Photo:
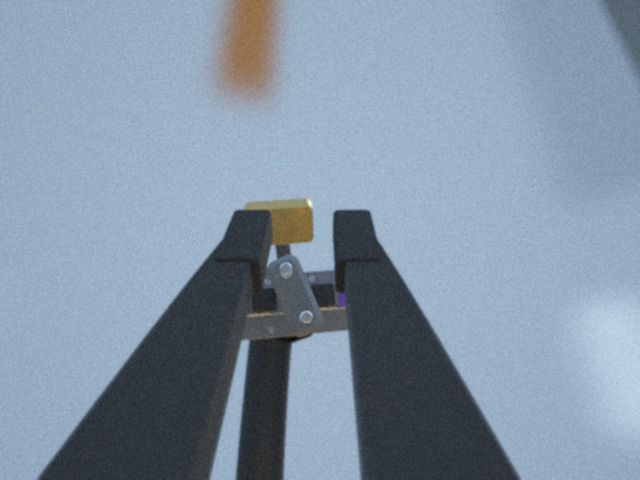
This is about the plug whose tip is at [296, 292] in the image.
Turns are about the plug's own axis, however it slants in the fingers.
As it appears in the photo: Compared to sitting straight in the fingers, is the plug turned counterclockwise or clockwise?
counterclockwise
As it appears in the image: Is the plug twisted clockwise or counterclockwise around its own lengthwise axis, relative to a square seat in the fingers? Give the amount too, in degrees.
19° counterclockwise
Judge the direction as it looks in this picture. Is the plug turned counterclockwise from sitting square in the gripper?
yes
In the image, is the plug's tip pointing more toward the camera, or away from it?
toward
